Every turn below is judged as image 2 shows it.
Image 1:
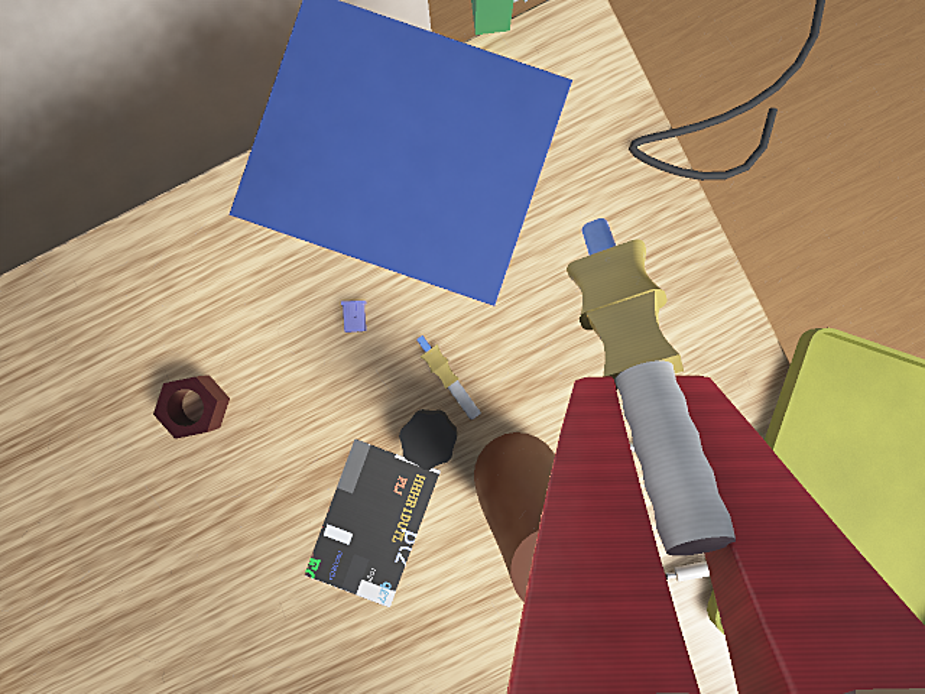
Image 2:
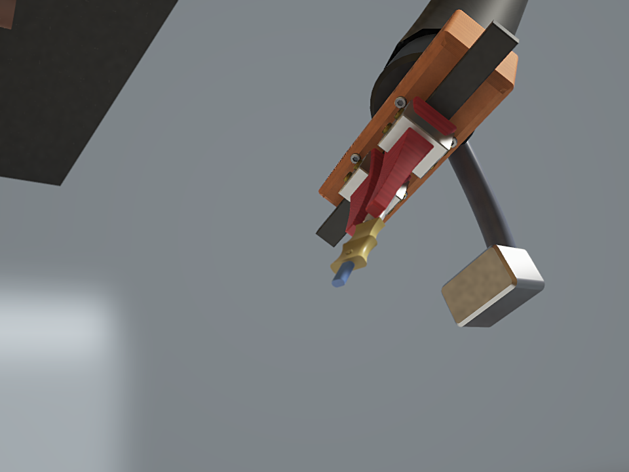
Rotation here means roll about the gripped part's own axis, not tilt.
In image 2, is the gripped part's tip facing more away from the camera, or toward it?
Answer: toward

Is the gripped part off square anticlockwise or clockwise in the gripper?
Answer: clockwise
